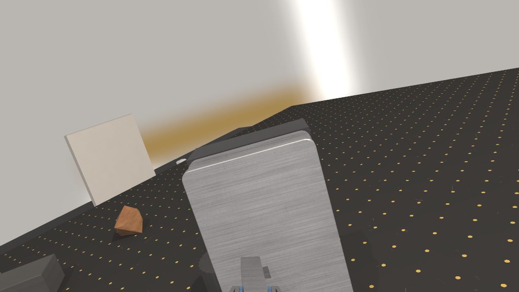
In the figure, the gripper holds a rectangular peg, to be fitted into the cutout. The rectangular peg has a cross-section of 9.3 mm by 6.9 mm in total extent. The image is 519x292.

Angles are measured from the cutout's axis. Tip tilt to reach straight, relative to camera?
10° toward the camera.

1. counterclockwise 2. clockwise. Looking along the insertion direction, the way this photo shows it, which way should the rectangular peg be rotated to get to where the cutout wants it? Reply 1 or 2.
1

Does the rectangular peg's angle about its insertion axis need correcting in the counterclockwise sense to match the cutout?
Yes.

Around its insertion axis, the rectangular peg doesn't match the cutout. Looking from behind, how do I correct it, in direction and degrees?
Counter-clockwise by 16°

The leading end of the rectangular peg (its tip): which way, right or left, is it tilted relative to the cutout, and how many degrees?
Left, 5°

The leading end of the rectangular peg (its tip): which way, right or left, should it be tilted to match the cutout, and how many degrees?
Right, 5°

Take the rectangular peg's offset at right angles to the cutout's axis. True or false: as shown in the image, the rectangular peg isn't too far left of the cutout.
False

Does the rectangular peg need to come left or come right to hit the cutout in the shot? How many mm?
Right, 5.3 mm

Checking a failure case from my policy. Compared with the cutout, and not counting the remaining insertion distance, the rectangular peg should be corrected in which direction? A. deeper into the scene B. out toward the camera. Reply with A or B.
A
